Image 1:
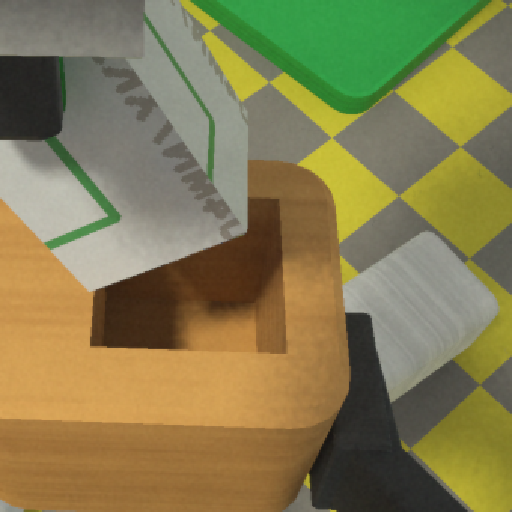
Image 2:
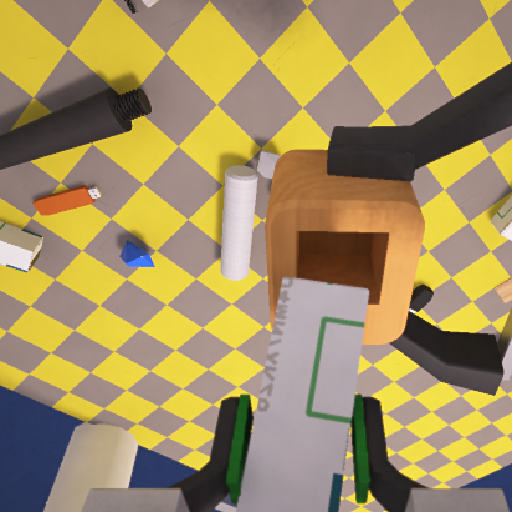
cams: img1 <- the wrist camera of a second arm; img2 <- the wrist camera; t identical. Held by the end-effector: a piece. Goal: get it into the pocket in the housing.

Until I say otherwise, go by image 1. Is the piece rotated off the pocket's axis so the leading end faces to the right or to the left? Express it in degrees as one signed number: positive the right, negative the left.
33.5

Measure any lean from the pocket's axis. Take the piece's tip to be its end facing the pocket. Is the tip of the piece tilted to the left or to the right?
The tip is tilted to the right.

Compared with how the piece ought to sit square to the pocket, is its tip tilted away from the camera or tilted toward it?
Toward it

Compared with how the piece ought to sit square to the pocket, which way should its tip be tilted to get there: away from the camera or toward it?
Away from the camera

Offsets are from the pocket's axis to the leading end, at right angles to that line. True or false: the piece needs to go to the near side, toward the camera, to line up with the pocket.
True

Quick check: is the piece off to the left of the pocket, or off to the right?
It's off to the left.
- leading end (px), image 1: (172, 205)
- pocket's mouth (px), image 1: (189, 269)
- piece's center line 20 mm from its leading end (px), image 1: (82, 85)
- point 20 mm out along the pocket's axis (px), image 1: (200, 166)
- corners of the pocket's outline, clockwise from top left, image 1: (101, 192), (279, 198), (287, 354), (89, 346)
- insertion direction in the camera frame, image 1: [-0.02, 0.48, 0.88]
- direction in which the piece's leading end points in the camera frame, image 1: [0.53, 0.55, 0.65]
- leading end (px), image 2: (326, 295)
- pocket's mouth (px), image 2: (340, 270)
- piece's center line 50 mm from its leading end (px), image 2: (293, 492)
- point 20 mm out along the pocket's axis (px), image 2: (343, 317)
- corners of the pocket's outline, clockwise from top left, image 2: (296, 230), (389, 232), (379, 304), (296, 303)
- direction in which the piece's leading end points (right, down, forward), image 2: [0.16, -0.94, 0.29]
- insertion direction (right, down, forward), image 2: [0.00, -0.64, 0.77]
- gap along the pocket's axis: 8.2 mm
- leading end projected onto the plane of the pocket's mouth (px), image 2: (325, 277)
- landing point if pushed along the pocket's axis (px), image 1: (170, 243)

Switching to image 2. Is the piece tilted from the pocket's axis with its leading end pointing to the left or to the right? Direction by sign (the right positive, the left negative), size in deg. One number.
11.4

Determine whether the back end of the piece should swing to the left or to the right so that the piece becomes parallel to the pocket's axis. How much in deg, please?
right, 11.4 deg
